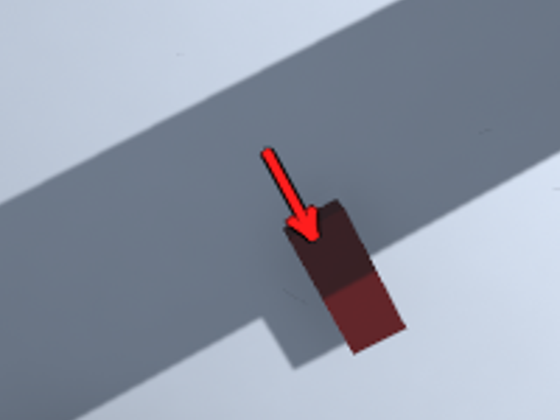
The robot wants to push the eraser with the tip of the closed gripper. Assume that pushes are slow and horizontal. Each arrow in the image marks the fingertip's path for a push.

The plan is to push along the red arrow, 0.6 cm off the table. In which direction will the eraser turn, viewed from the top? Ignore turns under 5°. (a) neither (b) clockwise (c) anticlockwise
a
